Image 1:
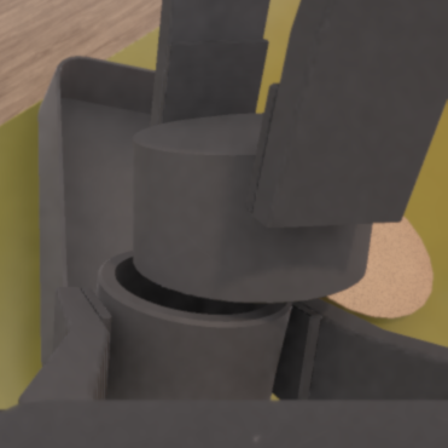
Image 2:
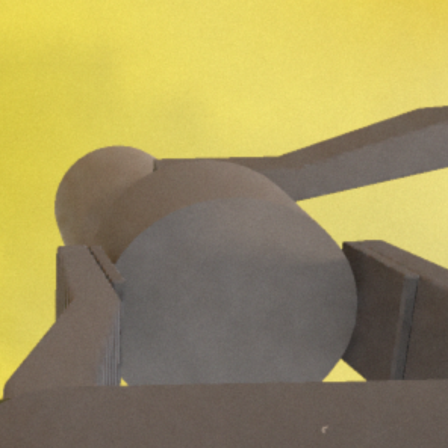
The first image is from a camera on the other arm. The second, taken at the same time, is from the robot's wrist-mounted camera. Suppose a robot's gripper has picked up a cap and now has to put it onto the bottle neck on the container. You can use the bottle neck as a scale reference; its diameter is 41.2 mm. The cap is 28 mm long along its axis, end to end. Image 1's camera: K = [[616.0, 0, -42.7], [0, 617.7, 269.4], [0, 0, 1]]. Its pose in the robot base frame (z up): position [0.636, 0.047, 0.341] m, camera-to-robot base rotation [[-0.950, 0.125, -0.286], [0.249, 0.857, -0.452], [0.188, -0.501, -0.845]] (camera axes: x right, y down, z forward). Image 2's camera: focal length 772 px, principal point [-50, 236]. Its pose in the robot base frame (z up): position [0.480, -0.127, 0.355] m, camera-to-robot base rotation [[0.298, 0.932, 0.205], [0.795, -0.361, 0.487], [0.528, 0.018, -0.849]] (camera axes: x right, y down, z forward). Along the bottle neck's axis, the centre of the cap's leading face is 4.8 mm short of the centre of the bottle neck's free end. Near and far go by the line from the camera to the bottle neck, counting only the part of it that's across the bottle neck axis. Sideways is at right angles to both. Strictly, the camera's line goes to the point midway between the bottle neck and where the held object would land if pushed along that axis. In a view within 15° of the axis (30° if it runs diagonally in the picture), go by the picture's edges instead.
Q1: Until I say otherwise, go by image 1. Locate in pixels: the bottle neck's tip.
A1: [191, 279]
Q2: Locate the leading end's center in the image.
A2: [241, 259]
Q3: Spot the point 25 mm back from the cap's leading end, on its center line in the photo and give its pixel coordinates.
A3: [248, 147]
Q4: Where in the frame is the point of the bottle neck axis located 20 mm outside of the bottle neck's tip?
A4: [205, 194]
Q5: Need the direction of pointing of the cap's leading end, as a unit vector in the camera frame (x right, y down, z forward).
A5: [0.11, 0.93, 0.36]
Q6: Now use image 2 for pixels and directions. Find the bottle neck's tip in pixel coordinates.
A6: [188, 299]
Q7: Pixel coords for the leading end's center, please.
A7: [196, 261]
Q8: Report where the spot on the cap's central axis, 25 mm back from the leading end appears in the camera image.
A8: [221, 308]
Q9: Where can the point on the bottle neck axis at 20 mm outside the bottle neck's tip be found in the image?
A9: [211, 329]
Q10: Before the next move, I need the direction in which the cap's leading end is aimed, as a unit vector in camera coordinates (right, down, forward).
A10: [0.10, -0.33, 0.94]
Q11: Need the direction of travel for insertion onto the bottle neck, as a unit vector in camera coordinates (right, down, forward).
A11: [0.06, -0.23, 0.97]
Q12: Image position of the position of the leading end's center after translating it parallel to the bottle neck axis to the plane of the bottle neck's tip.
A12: [191, 255]
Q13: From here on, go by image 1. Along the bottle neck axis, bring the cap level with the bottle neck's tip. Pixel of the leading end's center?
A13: [237, 279]
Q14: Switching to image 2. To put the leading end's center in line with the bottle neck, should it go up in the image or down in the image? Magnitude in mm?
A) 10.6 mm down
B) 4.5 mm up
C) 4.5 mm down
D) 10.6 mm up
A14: A
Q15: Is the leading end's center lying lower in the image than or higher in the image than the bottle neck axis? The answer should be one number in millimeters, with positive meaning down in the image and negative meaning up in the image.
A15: -10.6
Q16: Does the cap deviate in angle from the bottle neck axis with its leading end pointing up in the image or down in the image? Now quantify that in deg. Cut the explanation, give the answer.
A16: Up, 6 degrees
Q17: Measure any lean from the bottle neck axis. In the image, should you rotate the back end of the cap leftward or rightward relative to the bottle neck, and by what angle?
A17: Rightward, 3°
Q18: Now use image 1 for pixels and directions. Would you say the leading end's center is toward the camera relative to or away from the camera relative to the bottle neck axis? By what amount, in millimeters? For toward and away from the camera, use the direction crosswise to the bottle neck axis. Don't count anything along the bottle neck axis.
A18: Away, 4.6 mm
